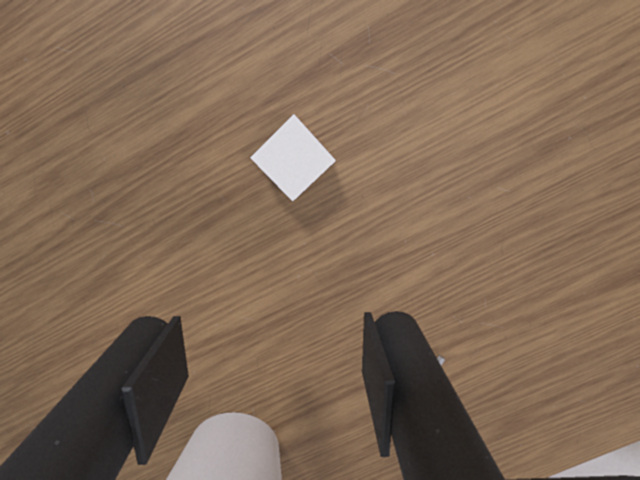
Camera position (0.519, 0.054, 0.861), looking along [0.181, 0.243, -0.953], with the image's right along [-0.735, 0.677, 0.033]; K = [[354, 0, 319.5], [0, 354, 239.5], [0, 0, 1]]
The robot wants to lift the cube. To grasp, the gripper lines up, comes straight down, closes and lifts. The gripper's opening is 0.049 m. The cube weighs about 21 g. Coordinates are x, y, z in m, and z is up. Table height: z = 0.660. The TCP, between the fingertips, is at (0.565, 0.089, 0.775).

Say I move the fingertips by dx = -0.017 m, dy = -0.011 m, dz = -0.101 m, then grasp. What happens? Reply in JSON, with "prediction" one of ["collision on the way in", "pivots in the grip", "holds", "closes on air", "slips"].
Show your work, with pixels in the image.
Open fingertips: (253, 203) and (345, 203)
Their height above the table: 0.014 m
Way in: clear.
The fingers overlap it by 0.015 m from their tips.
They meet a corner or a slope.
That's too steep for friction to hold.
Answer: {"prediction": "slips"}

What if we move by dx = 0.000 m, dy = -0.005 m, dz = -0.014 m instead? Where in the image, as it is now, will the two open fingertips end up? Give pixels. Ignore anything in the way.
(187, 309) and (345, 306)

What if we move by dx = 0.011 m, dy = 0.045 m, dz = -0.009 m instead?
(275, 433) and (419, 429)

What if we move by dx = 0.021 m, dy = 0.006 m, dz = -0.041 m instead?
(194, 326) and (317, 324)

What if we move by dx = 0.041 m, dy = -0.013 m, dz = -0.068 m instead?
(152, 297) and (257, 295)

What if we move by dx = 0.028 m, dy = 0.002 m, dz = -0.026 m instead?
(161, 353) and (297, 350)

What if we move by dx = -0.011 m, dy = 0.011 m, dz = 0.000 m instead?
(242, 346) and (417, 342)

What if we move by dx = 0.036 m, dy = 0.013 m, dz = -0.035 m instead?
(179, 369) and (302, 366)
